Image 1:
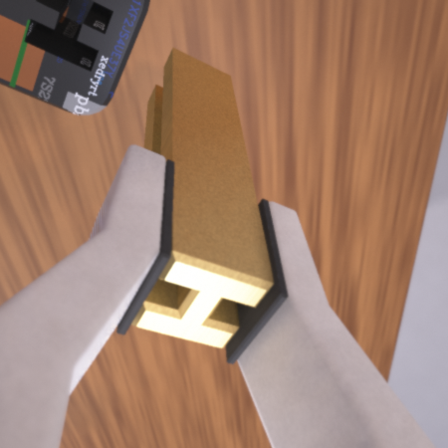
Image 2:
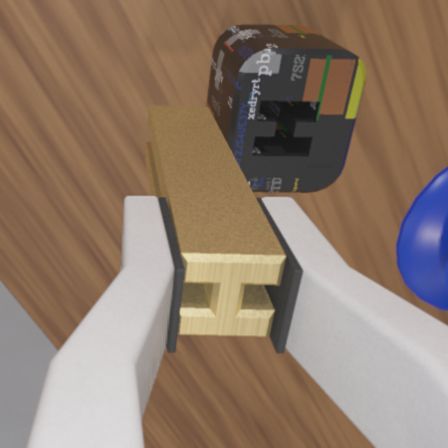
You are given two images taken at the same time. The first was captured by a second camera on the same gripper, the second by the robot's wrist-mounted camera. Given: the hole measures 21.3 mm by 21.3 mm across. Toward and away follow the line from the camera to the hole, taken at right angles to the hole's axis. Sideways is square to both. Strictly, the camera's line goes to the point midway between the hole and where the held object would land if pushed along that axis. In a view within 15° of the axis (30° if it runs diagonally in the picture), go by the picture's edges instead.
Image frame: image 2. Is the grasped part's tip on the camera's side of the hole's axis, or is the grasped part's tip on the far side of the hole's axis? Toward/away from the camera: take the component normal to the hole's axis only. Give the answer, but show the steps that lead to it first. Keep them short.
Image 2: tip at (175, 132), hole at (285, 129)
Image 1: tip at (188, 87), hole at (68, 26)
Let g be the gap along the axis, d the offset away from image 2's camera, and s the offset to the right in image 2
s ≈ -33.2 mm
In image 2 it looks -23.5 mm out along the axis: 0.46 g + 0.88 d + 0.15 s = -23.5
In image 1 it looks -5.0 mm out along the axis: 0.35 g - 0.66 d + 0.66 s = -5.0
Solving: g = 4.3 mm, d = -23.3 mm
Answer: Camera's side

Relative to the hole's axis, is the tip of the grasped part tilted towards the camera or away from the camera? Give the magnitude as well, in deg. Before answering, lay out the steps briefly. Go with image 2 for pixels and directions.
Tip at (175, 132)
50 mm back along its center line: (195, 195)
If it were straight, that would be at (198, 196)
The difference has a component of 3.1 px towards the camera
At about 3.16 px/mm, that's 3.1 / 3.16 = 1.0 mm
Its tail end leans asin(1.0 / 50) = 1° that way, so its tip points away from the camera
Answer: 1 deg away

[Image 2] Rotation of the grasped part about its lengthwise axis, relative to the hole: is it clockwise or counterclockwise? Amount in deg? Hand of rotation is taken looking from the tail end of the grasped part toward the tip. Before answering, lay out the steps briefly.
Across its tip, its midline runs from (150, 132) to (200, 133)
Matched to the hole, that would run from (150, 132) to (200, 133)
So it's rolled about 0°
Answer: 0 deg

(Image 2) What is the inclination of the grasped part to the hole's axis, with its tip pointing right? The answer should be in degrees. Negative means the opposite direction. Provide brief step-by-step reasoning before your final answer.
Tip at (175, 132)
50 mm back along its center line: (195, 195)
If it were straight, that would be at (198, 196)
The difference has a component of 2.3 px left
At about 3.6 px/mm, that's 2.3 / 3.6 = 0.6 mm
Its tail end leans asin(0.6 / 50) = 1° that way, so its tip points right
Answer: 1

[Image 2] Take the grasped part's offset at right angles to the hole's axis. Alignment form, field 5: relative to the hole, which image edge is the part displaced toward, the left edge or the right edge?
Left edge

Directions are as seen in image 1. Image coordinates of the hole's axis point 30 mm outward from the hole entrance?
(48, 62)

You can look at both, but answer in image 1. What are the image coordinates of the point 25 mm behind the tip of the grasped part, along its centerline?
(190, 123)

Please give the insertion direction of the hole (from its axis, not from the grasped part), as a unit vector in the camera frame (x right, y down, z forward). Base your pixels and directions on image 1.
[-0.10, -0.63, 0.77]

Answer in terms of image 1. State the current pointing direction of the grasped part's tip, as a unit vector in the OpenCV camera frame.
[-0.11, -0.64, 0.76]

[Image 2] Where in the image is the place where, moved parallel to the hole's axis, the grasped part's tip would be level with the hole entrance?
(174, 128)

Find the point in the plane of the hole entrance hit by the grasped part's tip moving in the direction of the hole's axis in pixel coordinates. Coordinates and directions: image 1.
(188, 82)

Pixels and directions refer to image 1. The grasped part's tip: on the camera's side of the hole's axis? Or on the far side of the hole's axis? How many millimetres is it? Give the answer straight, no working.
6.0 mm to the far side

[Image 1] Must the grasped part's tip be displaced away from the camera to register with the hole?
No
